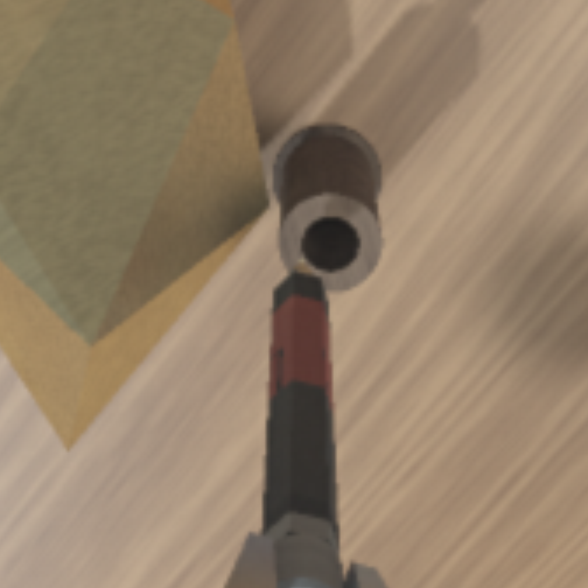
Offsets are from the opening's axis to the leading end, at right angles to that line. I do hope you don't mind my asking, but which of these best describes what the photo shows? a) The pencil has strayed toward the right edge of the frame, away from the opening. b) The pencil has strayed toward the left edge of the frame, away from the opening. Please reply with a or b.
b
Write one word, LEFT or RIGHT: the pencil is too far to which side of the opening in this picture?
LEFT
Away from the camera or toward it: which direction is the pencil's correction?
Toward the camera.
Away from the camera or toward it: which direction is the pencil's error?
Away from the camera.
